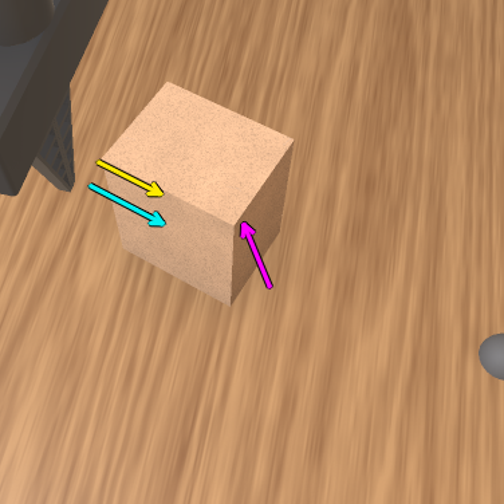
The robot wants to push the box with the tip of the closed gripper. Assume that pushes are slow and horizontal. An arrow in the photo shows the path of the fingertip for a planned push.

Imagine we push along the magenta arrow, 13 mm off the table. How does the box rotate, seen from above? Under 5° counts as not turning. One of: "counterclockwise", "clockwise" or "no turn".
counterclockwise

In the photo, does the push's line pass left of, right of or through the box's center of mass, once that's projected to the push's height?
Right of it

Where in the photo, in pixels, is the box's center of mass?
(200, 199)

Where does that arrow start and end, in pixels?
From (269, 286) to (243, 224)
